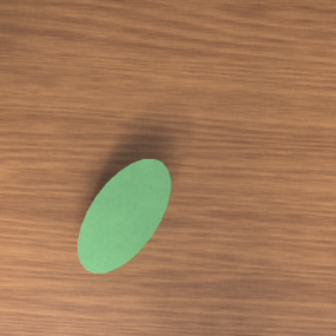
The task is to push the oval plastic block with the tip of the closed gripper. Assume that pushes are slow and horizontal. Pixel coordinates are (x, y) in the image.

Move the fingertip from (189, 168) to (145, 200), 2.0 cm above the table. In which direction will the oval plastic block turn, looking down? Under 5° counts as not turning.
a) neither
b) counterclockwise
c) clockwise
a
